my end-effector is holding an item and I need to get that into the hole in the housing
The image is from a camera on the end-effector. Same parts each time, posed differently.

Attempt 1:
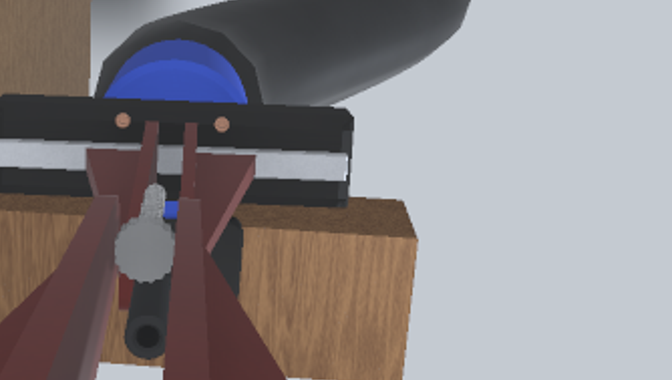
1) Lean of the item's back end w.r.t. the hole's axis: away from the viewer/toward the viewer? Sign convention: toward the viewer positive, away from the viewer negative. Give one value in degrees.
0
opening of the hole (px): [147, 338]
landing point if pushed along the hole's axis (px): [155, 193]

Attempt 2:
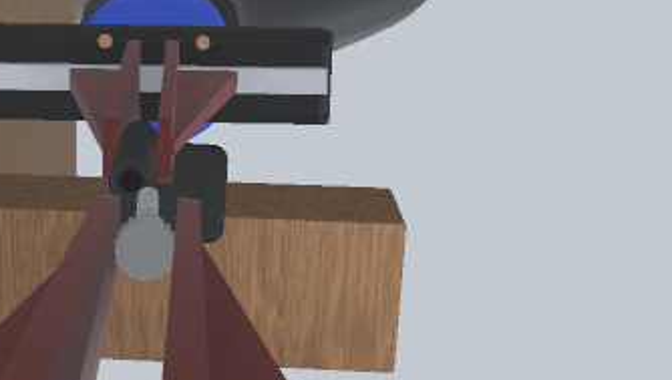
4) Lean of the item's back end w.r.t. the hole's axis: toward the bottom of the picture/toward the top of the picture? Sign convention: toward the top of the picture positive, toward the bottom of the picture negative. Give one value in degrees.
+1
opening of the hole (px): [130, 181]
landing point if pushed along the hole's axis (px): [150, 183]

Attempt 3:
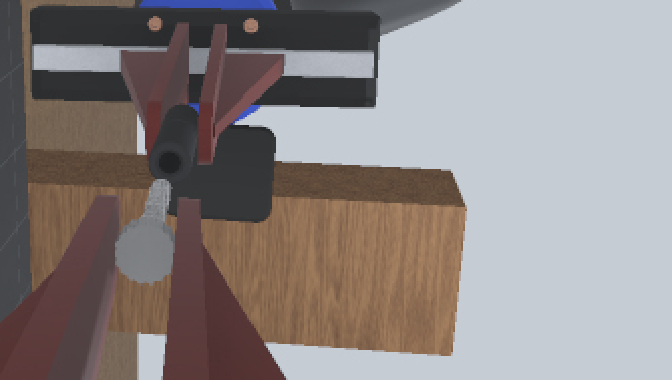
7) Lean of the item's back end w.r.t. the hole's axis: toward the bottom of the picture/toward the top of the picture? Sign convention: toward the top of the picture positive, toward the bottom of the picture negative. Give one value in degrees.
-2
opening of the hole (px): [169, 163]
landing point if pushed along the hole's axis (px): [168, 164]

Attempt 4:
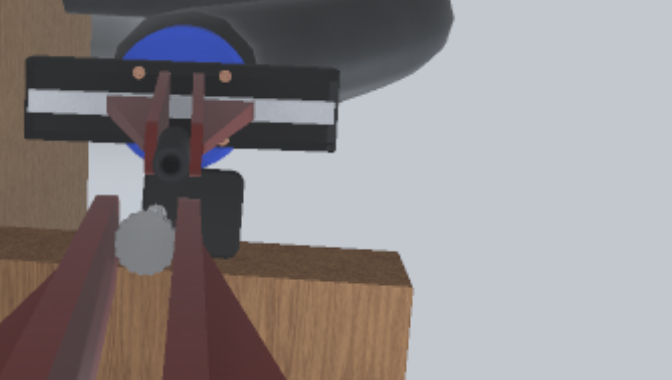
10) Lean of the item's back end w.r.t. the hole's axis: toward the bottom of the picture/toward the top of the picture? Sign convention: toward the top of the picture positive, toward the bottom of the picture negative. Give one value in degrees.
+4
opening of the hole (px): [170, 165]
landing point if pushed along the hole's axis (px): [165, 168]

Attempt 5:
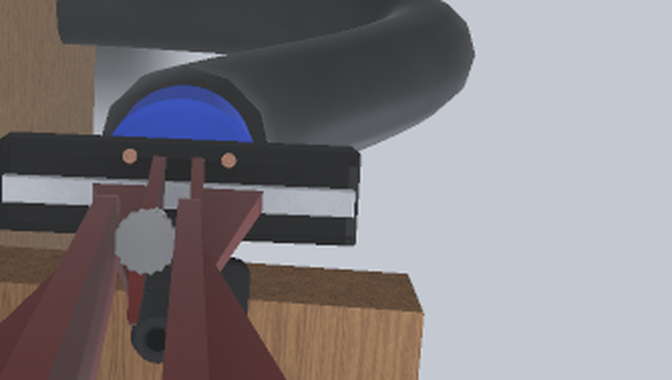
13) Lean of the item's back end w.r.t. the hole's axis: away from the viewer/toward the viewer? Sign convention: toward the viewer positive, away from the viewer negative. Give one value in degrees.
+6
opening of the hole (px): [157, 341]
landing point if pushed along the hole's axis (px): [156, 218]

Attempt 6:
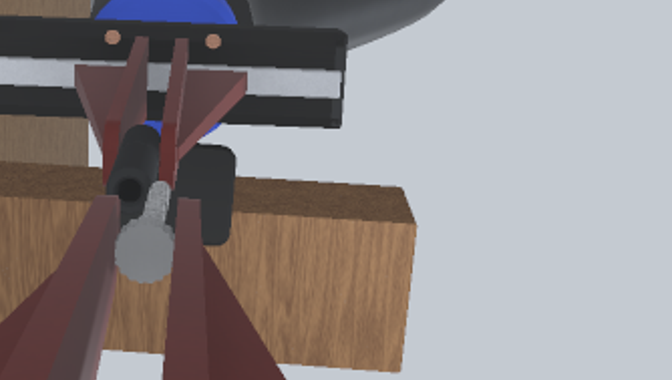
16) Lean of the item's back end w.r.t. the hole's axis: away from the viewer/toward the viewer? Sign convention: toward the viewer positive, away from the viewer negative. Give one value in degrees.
-2
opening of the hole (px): [129, 191]
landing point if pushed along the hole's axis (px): [160, 190]

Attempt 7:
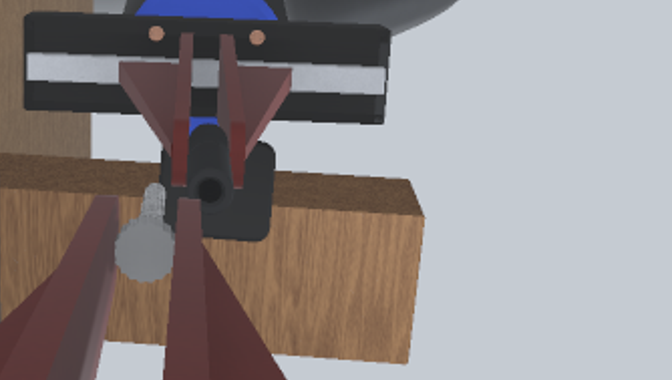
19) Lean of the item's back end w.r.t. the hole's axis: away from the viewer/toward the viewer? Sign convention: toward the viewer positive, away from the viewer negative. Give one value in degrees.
0
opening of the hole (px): [209, 192]
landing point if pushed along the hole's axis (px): [155, 191]

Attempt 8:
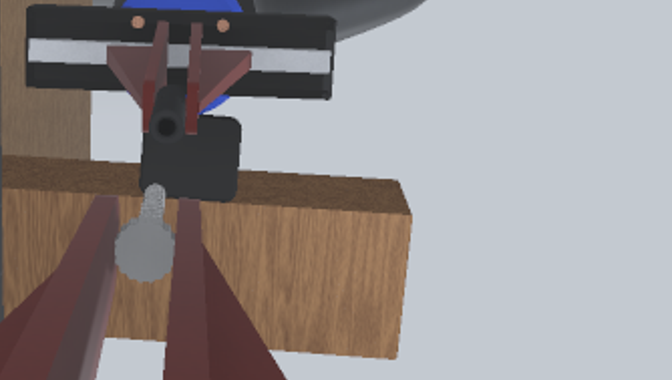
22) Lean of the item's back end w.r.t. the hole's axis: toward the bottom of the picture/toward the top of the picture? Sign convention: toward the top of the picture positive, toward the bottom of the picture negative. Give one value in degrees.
0
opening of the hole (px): [166, 127]
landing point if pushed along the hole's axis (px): [166, 127]
